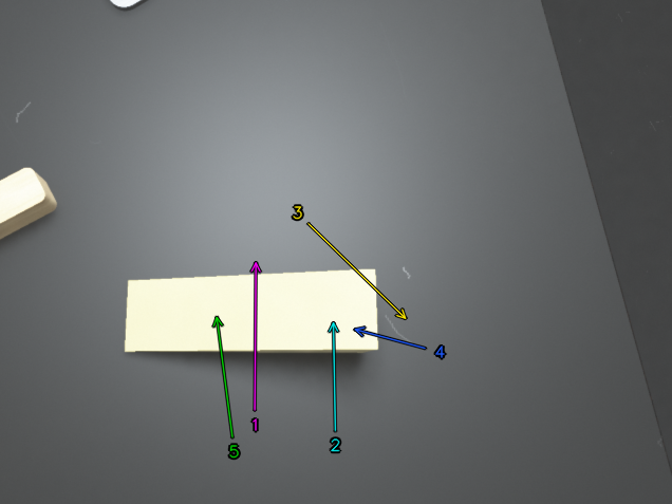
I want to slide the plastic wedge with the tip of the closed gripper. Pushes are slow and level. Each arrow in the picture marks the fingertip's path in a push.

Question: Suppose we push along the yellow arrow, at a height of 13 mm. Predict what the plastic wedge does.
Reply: It slides, and turns clockwise by about 25° (seen from above).
